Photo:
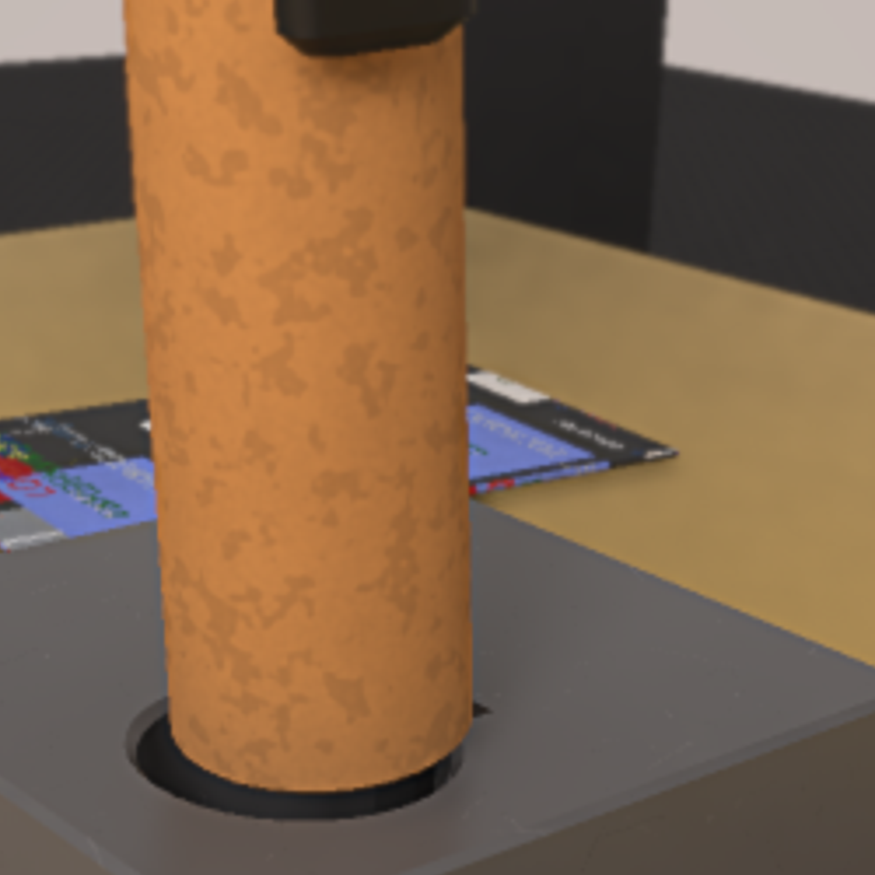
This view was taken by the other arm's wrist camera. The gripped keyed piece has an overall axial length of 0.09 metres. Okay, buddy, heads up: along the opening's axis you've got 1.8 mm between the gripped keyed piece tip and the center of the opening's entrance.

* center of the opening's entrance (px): (295, 742)
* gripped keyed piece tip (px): (322, 719)
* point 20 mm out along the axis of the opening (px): (304, 528)
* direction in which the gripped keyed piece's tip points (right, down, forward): [0.03, 0.94, 0.33]
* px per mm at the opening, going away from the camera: 4.9
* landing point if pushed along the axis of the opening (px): (321, 737)
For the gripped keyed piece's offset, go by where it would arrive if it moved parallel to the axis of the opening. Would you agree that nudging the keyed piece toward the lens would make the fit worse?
No
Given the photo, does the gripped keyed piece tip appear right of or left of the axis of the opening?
right
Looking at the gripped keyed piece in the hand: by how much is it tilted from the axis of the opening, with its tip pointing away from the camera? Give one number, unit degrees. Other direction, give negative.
4
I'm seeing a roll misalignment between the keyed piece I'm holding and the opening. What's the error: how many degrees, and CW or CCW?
13° CCW
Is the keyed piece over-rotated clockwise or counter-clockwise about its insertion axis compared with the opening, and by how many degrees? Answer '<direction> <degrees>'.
counter-clockwise 13
